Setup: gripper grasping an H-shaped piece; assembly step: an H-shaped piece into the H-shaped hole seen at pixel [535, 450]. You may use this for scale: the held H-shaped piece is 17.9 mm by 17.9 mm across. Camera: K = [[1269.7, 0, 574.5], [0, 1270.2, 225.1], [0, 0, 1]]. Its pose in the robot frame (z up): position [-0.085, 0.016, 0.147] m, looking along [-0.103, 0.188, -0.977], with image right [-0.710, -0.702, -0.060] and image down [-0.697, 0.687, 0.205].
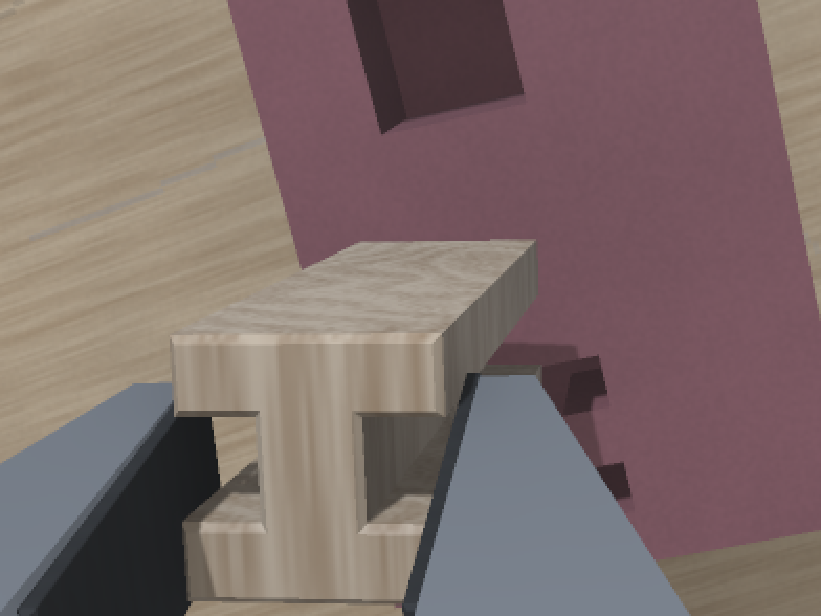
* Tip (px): x=452, y=328
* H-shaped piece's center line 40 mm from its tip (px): x=337, y=443
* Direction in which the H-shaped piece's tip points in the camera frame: [0.10, -0.12, 0.99]
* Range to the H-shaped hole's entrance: 14.2 cm
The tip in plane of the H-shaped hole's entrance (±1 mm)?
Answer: No
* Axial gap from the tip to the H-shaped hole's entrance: 9.8 mm
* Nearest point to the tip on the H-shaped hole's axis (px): x=526, y=486
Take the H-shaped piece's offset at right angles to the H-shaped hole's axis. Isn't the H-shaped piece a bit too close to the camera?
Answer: Yes
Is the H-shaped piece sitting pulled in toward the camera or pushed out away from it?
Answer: Pulled in toward the camera, 13.2 mm.
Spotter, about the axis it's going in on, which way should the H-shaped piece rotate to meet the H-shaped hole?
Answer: Counterclockwise
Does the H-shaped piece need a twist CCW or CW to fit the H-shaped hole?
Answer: It needs an 11° twist CCW.
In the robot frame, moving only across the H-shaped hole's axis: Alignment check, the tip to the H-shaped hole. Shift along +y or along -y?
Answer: +y
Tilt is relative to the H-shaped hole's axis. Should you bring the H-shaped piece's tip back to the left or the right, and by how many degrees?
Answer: The left, 4°
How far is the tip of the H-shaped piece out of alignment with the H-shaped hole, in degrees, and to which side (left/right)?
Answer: 4 degrees, right
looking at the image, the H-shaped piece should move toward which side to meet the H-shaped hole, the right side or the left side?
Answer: the right side
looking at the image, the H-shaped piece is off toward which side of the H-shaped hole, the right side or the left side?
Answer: the left side
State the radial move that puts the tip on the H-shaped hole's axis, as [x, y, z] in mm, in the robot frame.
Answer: [-17.0, 6.7, 0.0]
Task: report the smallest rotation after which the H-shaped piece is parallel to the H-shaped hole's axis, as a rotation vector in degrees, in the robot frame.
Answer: [-2, -5, 0]
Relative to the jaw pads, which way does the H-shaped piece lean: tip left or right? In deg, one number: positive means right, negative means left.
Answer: +3
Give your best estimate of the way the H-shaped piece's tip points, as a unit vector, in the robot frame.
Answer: [-0.09, 0.03, -1.00]
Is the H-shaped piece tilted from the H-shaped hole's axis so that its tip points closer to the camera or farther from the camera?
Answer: Farther
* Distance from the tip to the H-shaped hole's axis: 18.2 mm
